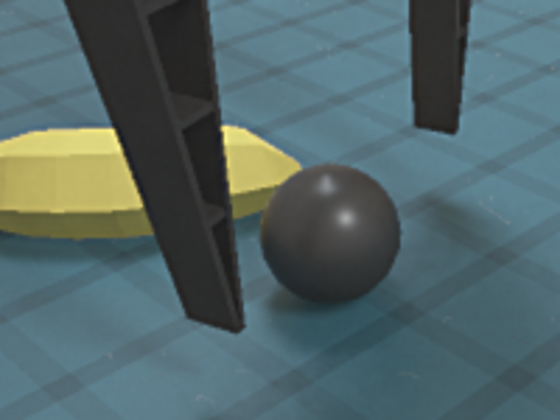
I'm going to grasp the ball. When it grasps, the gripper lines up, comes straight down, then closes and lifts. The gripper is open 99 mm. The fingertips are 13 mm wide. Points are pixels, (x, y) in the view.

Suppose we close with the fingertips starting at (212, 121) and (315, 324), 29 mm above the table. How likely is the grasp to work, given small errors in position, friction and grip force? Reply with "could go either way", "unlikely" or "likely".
unlikely
